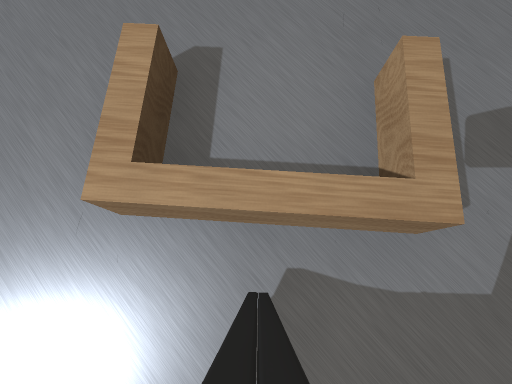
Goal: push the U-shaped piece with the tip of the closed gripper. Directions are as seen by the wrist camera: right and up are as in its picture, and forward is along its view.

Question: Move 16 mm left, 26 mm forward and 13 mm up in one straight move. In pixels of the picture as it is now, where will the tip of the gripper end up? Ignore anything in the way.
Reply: (224, 253)

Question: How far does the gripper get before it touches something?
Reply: About 21 mm

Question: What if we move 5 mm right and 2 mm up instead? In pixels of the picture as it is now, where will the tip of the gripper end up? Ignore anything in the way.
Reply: (271, 296)

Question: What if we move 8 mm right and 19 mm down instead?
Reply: (278, 350)

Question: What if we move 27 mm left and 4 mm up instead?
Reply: (188, 292)
